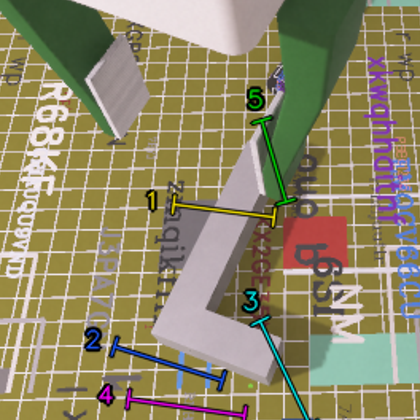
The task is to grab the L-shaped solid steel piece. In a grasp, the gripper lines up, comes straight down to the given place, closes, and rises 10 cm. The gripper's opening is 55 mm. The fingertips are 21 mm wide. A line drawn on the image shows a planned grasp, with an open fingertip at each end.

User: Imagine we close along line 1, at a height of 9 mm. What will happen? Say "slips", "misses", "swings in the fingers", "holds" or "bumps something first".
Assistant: holds
